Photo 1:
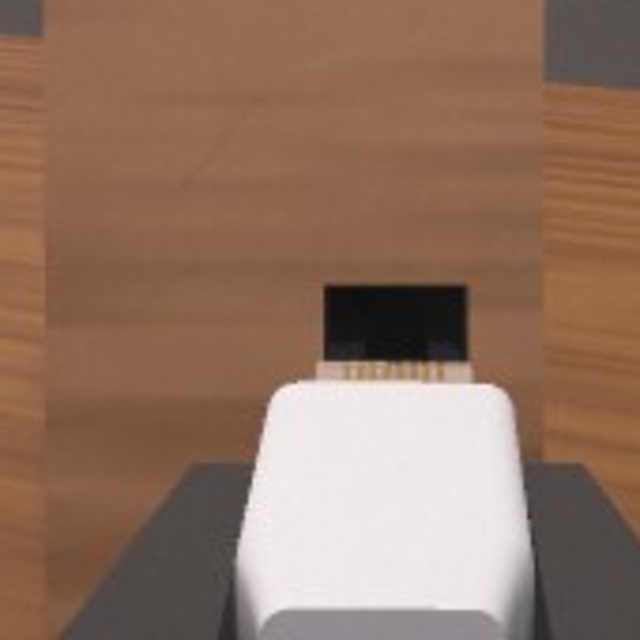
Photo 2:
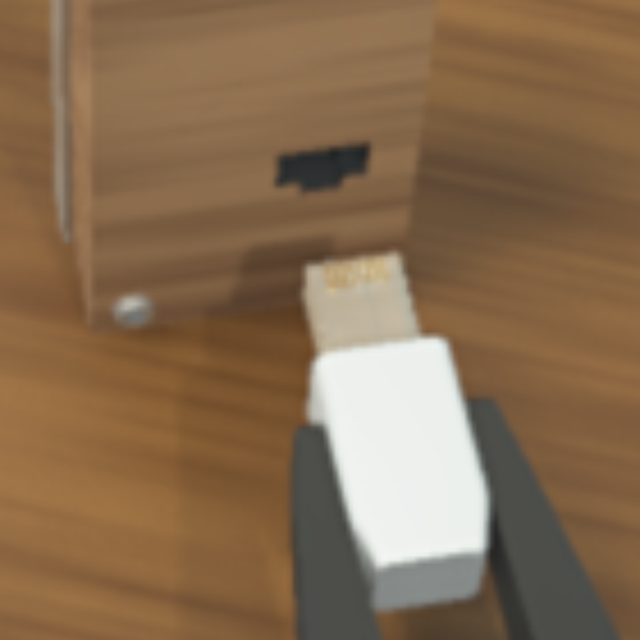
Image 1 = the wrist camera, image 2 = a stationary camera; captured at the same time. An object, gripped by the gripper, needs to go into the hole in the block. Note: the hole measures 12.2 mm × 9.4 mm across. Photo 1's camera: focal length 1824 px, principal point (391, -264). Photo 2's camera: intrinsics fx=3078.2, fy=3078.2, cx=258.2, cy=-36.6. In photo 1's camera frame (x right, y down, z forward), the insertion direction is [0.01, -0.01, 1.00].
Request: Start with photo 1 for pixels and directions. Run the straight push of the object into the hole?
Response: Yes. It's lined up and straight, so slide it straight in.
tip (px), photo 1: (394, 404)
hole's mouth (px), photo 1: (396, 327)
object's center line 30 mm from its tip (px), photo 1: (387, 596)
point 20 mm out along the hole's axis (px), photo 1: (394, 418)
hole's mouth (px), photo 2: (322, 164)
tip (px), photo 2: (350, 273)
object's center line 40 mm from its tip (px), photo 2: (421, 556)
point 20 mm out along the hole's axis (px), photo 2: (356, 294)
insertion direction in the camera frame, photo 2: [-0.20, -0.76, 0.62]
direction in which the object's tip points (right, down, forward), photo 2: [-0.19, -0.76, 0.62]
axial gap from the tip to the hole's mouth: 17 mm
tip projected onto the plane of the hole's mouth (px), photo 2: (322, 165)
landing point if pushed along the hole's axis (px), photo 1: (396, 329)
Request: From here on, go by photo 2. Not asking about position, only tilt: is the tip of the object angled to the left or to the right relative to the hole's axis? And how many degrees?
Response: 0°
